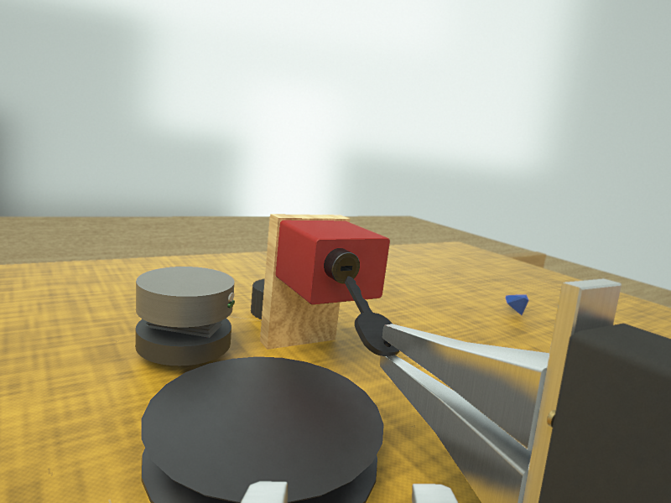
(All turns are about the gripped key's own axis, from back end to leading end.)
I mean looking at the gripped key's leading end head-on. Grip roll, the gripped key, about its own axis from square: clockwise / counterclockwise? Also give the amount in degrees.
Counterclockwise, 11 deg
